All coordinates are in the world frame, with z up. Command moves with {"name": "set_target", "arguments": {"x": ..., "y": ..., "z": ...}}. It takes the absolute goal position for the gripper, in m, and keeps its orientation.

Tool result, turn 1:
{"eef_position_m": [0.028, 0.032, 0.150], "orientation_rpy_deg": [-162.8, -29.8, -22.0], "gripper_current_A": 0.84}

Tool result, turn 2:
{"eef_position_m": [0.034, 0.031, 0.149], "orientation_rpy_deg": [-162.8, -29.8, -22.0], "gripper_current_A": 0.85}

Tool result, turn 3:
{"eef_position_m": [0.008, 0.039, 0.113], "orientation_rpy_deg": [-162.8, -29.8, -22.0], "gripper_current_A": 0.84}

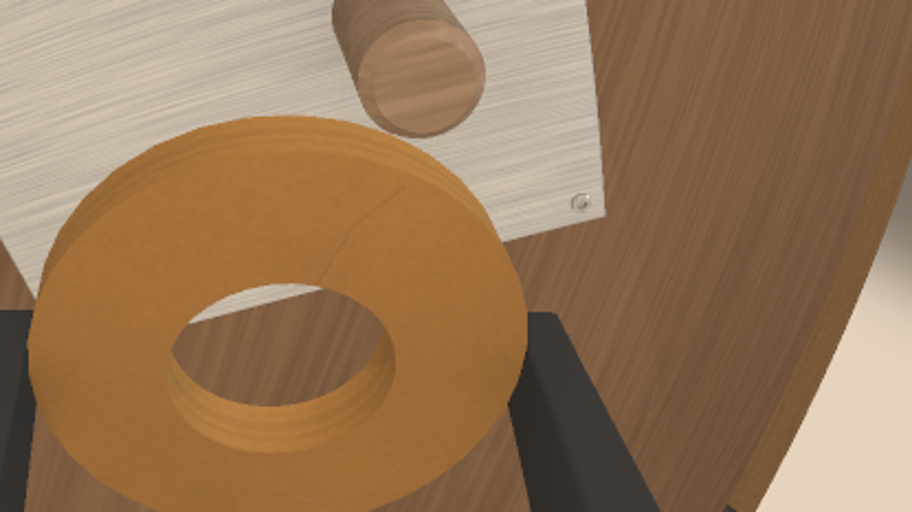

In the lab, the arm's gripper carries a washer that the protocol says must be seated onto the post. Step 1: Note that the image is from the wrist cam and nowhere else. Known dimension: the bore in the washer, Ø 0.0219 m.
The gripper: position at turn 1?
[0.028, 0.032, 0.150]
